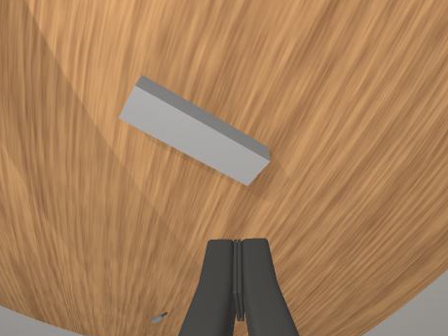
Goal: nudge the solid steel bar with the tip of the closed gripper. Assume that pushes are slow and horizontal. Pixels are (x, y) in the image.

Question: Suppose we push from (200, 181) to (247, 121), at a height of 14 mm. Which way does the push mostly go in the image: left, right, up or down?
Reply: up

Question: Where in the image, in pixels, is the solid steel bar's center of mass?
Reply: (196, 132)

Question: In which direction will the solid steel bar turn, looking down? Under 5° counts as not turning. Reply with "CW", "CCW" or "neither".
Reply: CCW
